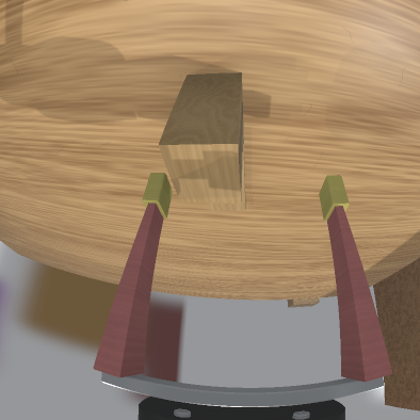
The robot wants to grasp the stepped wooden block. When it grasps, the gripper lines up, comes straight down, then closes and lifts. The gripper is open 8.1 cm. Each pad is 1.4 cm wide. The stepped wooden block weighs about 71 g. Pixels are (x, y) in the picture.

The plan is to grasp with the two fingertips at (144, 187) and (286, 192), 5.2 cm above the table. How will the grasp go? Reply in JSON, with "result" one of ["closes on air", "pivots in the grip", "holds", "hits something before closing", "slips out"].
{"result": "holds"}
